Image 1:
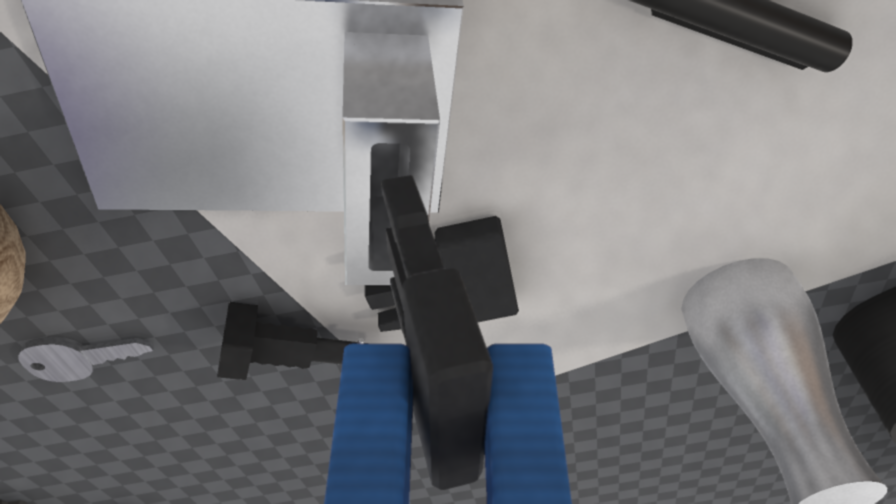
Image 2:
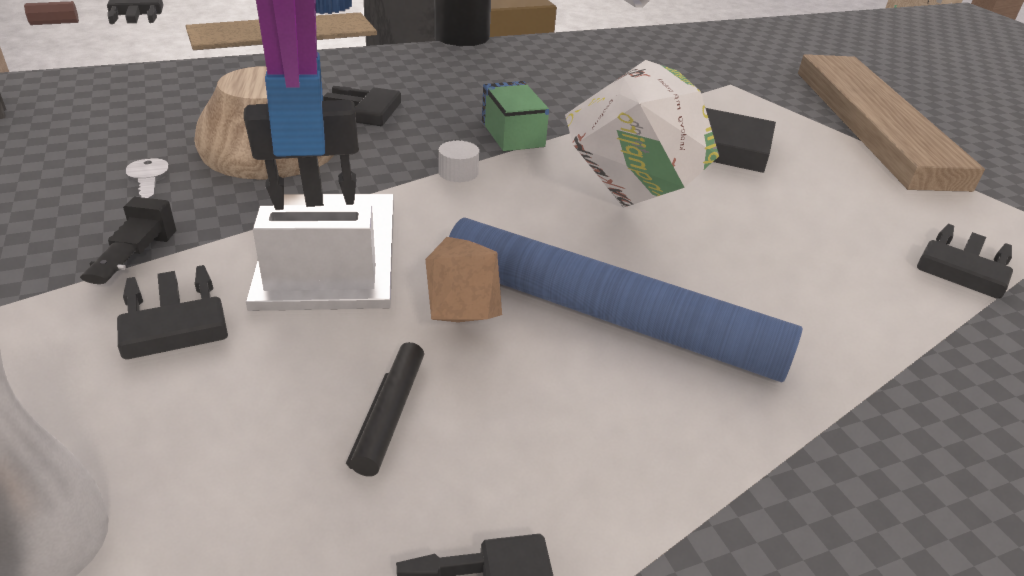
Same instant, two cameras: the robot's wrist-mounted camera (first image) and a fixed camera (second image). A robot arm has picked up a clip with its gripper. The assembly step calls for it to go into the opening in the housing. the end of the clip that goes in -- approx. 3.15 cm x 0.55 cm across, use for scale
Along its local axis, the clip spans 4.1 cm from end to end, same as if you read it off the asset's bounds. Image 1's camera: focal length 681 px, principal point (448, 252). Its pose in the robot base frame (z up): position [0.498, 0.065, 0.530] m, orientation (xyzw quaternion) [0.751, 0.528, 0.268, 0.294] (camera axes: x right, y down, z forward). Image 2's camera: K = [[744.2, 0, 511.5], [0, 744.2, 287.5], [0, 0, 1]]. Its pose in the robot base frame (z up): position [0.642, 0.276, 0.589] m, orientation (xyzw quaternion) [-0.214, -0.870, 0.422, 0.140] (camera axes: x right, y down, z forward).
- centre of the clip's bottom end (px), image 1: (401, 235)
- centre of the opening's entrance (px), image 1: (387, 213)
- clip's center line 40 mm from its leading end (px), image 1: (459, 433)
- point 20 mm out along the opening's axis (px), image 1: (391, 293)
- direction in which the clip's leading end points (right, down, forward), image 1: [-0.25, -0.72, 0.64]
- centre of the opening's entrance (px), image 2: (314, 216)
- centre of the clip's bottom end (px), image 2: (315, 202)
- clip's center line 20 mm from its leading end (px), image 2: (307, 158)
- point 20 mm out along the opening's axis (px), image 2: (308, 169)
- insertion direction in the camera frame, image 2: [-0.06, 0.79, 0.60]
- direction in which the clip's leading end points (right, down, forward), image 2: [-0.07, 0.68, 0.73]
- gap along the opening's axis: 7.3 mm
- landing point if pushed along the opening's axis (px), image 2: (316, 219)
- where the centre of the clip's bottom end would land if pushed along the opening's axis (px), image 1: (399, 208)
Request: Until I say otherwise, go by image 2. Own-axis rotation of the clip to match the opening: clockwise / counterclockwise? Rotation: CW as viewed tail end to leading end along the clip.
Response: clockwise
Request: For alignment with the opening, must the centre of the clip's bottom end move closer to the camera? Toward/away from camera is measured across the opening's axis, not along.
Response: no
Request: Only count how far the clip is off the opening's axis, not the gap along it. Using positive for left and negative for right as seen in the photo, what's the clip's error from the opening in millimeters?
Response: -0.8 mm
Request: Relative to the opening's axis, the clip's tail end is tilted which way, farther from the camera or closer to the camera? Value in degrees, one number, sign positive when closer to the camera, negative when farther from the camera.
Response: +9
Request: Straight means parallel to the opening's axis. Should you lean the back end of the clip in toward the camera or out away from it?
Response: away
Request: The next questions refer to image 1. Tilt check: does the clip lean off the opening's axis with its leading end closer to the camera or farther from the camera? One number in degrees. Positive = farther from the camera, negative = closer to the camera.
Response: -1
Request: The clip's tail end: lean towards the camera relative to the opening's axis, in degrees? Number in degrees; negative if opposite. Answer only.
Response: -1
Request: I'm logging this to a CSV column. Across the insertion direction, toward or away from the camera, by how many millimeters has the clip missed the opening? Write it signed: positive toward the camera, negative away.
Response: 1.0
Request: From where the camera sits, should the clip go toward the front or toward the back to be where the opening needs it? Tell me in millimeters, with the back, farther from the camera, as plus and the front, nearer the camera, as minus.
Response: +1.0 mm
